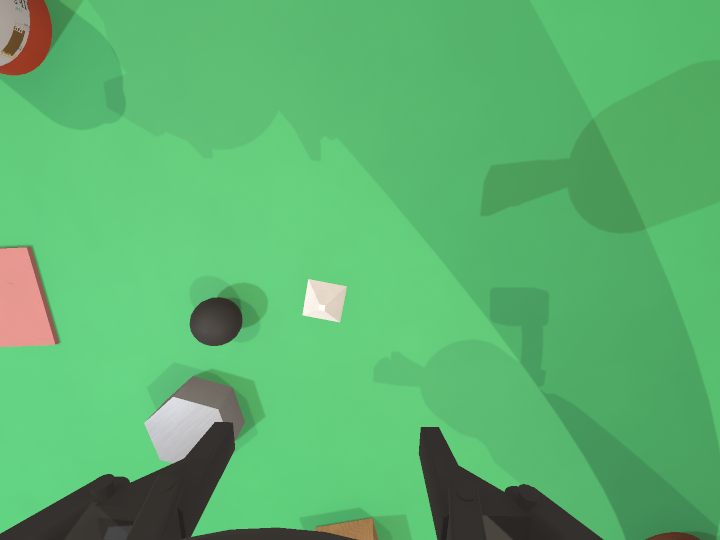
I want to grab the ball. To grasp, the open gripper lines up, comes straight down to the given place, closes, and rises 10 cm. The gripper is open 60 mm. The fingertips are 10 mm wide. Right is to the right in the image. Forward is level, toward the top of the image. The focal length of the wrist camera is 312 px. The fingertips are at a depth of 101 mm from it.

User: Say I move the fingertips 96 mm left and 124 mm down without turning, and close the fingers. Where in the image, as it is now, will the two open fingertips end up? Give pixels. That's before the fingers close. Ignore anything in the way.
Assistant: (170, 305) and (254, 307)

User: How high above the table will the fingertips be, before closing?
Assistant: 39 mm

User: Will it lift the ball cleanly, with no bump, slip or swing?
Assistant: No
